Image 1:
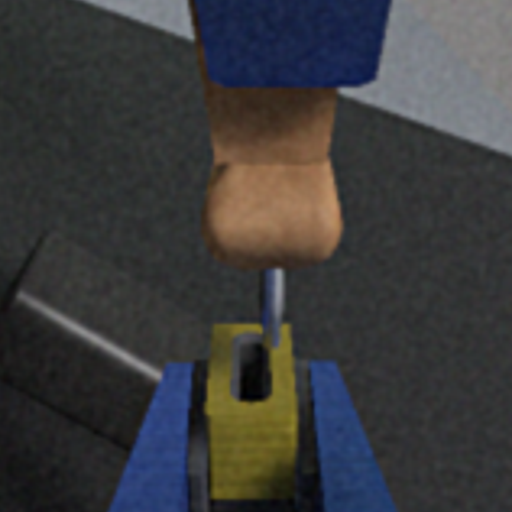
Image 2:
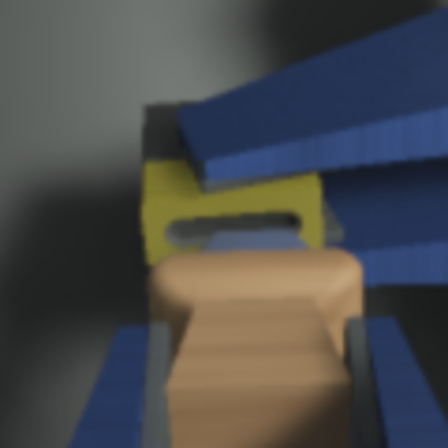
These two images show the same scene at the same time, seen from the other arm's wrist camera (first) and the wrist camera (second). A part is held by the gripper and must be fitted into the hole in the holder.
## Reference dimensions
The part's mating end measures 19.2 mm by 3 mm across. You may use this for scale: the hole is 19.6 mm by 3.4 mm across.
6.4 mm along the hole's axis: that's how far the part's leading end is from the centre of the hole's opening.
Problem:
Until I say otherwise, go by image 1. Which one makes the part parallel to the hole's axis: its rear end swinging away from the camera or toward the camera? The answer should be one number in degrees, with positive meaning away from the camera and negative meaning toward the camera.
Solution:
-3
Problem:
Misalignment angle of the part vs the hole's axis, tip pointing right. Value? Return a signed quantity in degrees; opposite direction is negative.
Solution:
0
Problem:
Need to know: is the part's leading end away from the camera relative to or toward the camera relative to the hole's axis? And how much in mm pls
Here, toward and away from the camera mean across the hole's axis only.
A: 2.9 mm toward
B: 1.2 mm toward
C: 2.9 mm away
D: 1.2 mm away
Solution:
A
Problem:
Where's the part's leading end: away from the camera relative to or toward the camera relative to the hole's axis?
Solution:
toward
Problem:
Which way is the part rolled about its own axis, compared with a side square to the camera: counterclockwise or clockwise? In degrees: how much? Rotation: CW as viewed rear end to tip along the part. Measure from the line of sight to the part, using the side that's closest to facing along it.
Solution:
0°
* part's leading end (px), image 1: [271, 330]
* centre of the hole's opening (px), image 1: [251, 365]
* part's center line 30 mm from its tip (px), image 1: [271, 100]
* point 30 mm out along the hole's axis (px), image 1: [249, 149]
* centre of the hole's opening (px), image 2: [233, 229]
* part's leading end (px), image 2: [253, 236]
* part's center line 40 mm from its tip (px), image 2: [259, 417]
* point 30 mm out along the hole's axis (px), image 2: [244, 351]
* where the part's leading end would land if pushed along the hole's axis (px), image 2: [251, 212]
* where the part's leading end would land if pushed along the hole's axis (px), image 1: [271, 374]
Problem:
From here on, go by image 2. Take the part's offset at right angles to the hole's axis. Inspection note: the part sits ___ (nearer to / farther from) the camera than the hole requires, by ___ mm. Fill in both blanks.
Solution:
Nearer to, 2.7 mm
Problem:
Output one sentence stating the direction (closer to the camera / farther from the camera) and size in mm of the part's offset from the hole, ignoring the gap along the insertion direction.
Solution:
The part is 2.7 mm closer to the camera.
